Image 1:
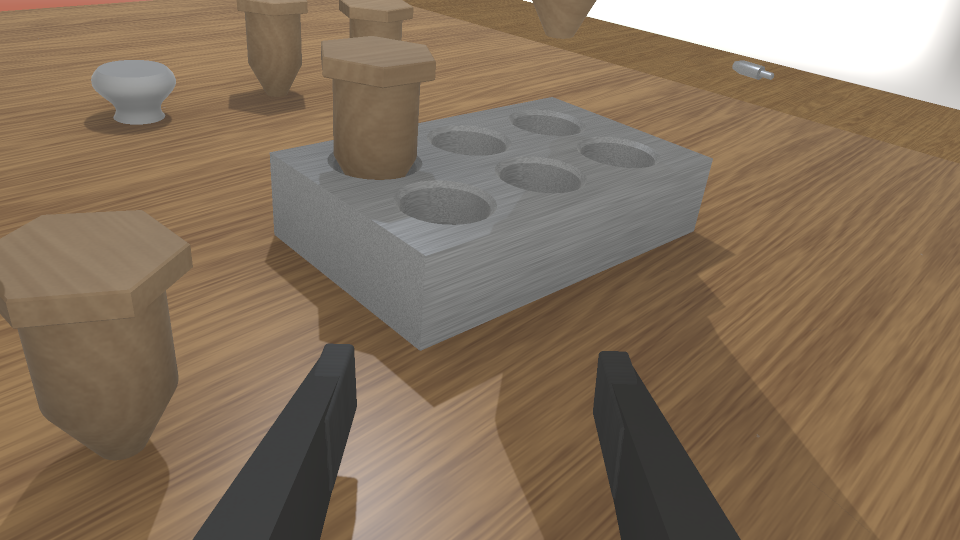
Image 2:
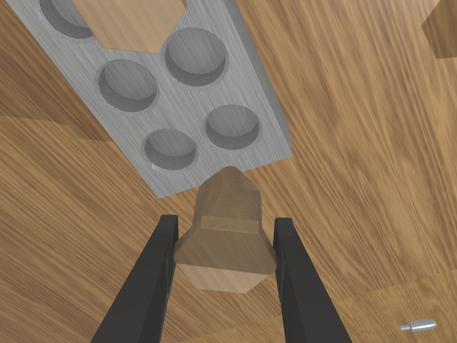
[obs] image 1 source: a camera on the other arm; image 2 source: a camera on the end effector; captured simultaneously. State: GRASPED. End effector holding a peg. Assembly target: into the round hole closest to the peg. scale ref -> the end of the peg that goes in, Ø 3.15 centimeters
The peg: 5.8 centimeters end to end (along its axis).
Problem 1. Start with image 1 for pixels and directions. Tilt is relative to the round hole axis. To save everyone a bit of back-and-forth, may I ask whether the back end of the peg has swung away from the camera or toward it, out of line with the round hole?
Toward
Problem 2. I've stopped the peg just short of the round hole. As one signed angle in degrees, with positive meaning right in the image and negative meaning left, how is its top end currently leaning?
-2°
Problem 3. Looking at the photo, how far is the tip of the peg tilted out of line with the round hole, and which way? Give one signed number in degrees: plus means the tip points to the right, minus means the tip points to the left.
2°
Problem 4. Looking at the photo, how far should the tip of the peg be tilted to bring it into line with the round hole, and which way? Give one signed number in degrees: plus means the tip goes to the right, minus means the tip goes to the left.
-2°
